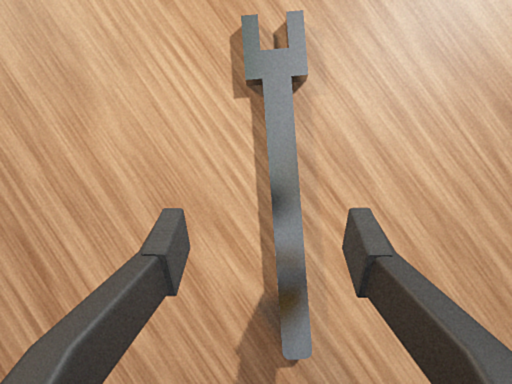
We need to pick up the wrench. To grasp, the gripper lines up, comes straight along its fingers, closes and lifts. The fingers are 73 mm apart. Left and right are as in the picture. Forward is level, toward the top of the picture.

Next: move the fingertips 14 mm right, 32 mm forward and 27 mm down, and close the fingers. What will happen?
It's held firmly, and lifts cleanly.

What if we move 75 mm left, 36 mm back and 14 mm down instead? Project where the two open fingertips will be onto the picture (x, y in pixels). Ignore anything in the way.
[49, 297] and [189, 298]

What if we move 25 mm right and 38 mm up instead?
[230, 239] and [449, 240]

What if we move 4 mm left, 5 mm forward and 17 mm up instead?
[167, 219] and [345, 219]

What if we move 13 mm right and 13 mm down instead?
[218, 226] and [363, 226]
